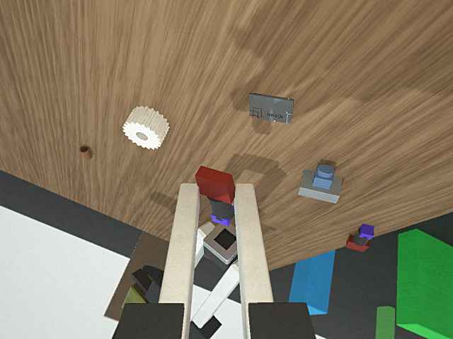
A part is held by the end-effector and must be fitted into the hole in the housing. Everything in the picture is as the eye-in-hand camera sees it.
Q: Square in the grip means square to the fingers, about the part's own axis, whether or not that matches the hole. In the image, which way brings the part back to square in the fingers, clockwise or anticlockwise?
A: anticlockwise
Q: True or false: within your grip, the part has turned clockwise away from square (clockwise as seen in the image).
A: True
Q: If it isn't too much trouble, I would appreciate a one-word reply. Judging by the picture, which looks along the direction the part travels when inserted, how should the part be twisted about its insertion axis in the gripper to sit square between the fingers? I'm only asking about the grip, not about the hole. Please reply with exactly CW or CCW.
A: CCW
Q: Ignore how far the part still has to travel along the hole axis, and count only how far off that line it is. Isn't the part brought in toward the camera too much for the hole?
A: No
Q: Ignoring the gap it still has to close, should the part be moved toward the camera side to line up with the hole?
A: Yes
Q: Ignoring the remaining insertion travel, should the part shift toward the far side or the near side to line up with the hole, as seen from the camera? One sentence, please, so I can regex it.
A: It should shift toward the near side.
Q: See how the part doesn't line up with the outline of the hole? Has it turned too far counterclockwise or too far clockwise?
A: counterclockwise
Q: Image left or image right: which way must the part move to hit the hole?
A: Image right
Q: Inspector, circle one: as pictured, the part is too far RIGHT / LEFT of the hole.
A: Left
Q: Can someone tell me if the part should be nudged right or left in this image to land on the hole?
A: It should be nudged right.
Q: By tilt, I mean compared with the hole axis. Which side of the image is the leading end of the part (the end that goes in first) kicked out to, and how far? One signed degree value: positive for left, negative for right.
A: -8°
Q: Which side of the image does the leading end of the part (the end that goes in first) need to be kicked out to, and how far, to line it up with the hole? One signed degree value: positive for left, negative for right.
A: 8°
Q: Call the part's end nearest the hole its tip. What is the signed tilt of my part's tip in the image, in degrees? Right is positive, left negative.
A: 8°
